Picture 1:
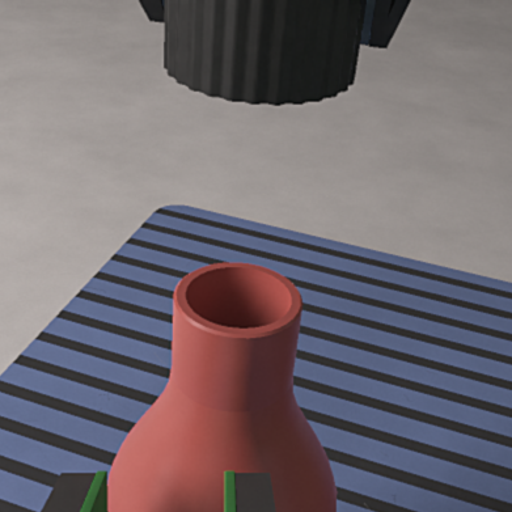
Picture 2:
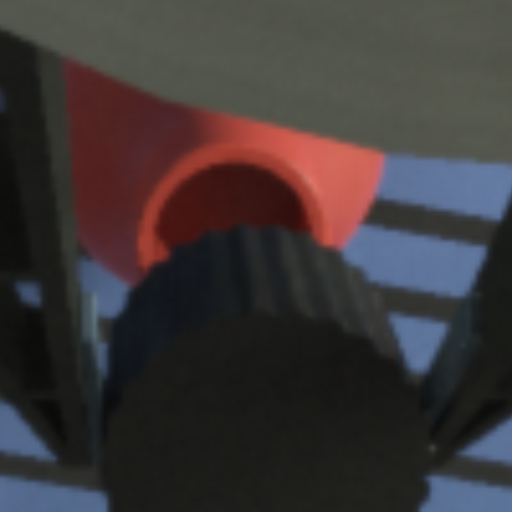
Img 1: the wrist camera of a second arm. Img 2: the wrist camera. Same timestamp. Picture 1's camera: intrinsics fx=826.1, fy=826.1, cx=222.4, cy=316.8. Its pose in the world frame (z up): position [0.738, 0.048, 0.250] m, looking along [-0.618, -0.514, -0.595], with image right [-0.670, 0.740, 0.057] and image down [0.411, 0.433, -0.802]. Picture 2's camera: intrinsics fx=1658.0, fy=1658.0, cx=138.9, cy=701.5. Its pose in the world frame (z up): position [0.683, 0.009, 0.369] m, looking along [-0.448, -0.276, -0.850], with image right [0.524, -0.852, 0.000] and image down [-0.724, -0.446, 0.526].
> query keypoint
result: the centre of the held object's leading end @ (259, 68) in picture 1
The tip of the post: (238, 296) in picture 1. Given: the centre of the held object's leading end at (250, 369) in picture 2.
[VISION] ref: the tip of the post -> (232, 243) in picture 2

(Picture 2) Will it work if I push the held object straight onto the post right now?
Yes. It's lined up and straight, so push it straight on.

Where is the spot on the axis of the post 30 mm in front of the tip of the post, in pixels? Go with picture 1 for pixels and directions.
(250, 150)

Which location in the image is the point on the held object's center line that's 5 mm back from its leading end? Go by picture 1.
(262, 36)

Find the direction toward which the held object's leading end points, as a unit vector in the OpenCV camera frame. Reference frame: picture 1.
[-0.06, 0.80, 0.59]

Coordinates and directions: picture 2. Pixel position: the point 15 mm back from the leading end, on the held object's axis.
(258, 424)

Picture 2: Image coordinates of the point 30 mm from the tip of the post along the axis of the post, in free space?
(245, 321)

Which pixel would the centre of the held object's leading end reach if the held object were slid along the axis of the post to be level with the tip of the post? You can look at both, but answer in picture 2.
(230, 245)

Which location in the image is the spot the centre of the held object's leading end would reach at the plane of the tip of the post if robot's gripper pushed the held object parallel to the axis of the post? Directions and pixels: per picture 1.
(240, 295)

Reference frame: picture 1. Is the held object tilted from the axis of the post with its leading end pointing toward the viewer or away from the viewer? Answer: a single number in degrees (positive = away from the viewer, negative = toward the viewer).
0.0

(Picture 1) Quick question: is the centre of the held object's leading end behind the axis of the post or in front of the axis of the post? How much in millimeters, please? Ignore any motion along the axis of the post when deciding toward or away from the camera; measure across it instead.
0.3 mm behind
